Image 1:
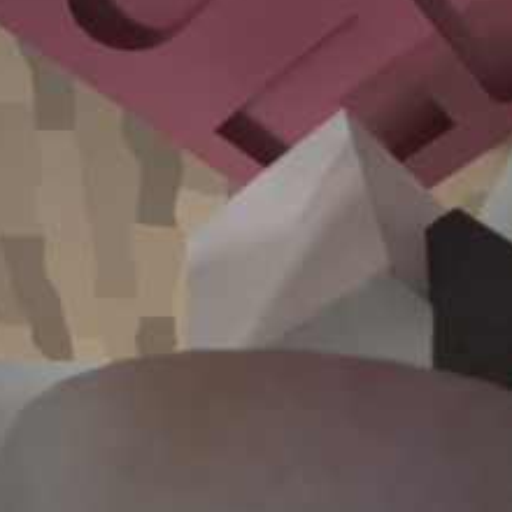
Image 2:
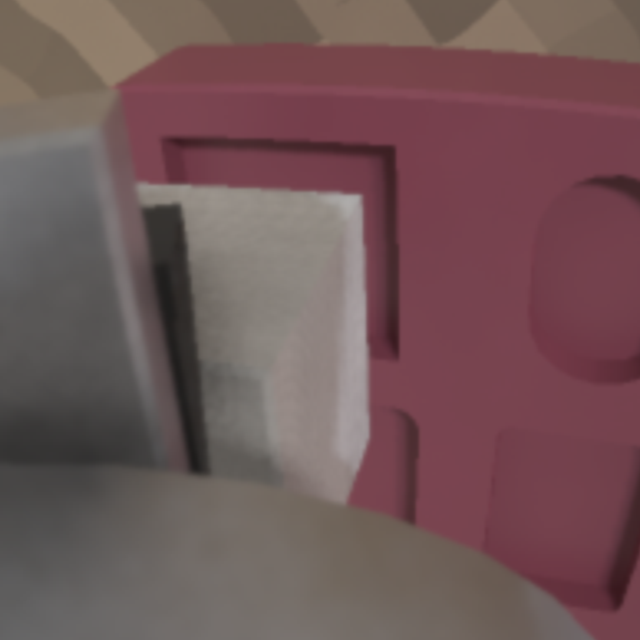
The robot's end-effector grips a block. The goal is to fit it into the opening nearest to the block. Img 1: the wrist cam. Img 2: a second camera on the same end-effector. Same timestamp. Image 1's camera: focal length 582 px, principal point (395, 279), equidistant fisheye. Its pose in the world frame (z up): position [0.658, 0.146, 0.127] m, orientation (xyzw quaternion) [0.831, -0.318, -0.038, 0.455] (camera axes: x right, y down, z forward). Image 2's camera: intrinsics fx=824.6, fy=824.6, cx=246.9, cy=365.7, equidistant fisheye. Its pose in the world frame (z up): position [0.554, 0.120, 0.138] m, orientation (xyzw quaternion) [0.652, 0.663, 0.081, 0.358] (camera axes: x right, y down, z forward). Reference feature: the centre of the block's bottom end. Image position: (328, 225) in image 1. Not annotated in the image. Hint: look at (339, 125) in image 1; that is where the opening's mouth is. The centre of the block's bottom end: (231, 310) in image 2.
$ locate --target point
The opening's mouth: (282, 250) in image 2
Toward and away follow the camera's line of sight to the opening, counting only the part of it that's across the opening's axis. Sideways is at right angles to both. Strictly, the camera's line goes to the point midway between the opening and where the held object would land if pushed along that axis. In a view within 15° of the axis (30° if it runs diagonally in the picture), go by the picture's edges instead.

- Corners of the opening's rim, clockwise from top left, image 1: (213, 131), (354, 13), (456, 125), (328, 213)
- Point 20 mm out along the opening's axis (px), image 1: (355, 184)
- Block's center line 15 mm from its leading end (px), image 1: (340, 285)
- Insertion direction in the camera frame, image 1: [-0.23, -0.78, 0.58]
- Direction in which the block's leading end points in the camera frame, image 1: [-0.23, -0.76, 0.62]
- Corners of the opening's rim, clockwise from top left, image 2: (159, 136), (396, 146), (399, 362), (193, 333)
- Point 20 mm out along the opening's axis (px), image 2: (238, 311)
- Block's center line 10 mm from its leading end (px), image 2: (203, 353)
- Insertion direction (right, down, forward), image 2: [0.37, -0.57, 0.73]
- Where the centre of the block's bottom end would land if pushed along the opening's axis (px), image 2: (298, 218)
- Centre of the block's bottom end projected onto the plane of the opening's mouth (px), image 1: (309, 133)

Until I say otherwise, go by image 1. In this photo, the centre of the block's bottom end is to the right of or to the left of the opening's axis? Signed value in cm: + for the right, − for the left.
-0.7

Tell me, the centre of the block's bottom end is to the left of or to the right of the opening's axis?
Left

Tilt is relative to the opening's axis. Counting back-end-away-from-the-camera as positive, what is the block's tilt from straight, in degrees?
-2 degrees

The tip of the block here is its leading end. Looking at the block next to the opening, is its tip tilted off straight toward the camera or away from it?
Its tip is tilted off away from the camera.
